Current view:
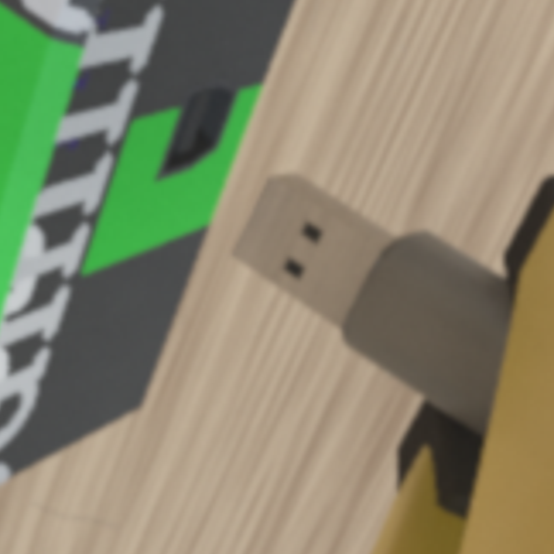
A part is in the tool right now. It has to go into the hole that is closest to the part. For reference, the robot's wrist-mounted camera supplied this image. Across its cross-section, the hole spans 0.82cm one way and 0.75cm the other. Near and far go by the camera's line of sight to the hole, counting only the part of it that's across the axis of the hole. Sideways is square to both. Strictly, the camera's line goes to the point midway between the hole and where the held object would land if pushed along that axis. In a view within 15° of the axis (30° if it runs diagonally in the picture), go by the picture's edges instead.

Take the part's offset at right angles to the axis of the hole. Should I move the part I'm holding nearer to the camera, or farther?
I should move it farther.

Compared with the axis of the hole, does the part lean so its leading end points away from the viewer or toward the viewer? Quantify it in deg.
0°

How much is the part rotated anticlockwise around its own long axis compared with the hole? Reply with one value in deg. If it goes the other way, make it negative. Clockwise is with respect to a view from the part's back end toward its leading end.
-9

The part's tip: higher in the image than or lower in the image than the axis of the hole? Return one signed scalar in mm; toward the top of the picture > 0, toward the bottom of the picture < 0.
-2.8

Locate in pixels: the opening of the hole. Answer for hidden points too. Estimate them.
(201,126)

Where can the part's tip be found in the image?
(270,210)

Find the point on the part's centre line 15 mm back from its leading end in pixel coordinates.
(411,303)

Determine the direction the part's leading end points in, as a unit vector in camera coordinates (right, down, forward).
[-0.81, -0.46, 0.37]

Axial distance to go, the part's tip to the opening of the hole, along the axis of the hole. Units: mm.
11.4 mm

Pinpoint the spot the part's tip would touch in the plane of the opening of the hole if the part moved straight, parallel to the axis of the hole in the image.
(173,145)

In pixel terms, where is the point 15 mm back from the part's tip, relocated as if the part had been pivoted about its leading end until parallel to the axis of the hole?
(411,303)

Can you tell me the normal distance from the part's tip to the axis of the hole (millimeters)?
3.9
